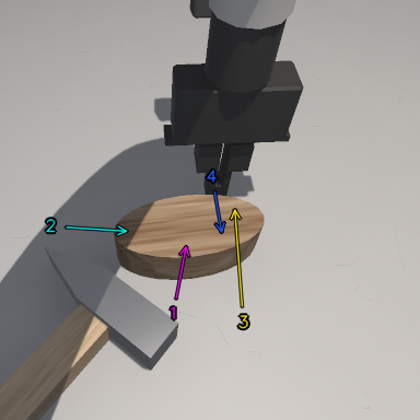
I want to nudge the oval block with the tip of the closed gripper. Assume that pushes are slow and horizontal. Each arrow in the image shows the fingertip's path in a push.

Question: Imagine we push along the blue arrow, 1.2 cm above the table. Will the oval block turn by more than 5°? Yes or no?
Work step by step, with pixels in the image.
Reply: The push goes from (214, 191) to (221, 231).
In the image, it goes mostly down.
The center of mass is at (188, 237).
The push's line passes right of the center of mass.
Pushing down, right of the center of mass, turns it clockwise.
Answer: Yes
